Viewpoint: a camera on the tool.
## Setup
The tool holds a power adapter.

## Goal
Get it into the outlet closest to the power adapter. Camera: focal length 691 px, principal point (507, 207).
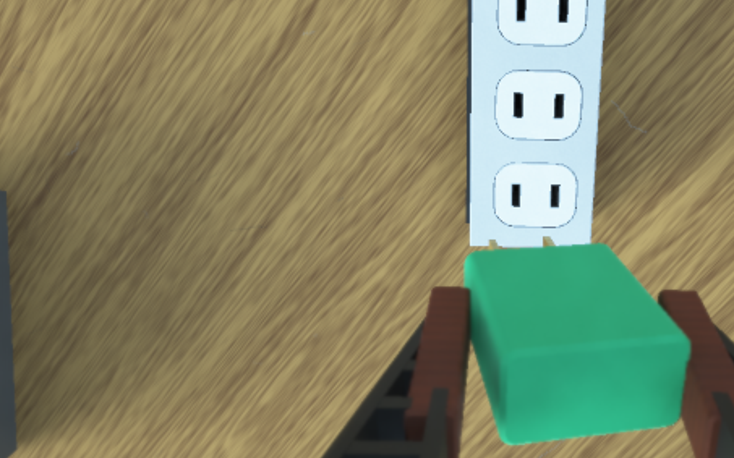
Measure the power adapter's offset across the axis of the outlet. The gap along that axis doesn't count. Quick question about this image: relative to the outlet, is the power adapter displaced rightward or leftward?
It's displaced leftward.
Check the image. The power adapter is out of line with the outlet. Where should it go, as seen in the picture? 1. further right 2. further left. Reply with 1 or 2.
1
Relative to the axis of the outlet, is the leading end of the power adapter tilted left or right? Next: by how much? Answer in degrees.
Left, 11.3°
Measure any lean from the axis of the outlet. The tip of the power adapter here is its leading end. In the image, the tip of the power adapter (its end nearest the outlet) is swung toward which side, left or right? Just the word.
left
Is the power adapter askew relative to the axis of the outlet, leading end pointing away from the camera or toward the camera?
Toward
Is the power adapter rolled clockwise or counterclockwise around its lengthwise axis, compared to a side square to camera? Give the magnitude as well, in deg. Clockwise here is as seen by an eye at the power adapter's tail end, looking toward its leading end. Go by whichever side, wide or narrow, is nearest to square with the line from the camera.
Clockwise, 27.7°
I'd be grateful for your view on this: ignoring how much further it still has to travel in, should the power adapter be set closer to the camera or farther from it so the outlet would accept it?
farther
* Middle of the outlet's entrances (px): (535, 195)
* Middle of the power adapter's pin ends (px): (518, 249)
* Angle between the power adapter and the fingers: 12.0°
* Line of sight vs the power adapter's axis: 26.6°
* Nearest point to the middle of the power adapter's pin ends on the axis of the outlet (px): (545, 272)
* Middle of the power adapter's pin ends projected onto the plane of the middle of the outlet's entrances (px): (515, 178)
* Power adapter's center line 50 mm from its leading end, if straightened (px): (522, 356)
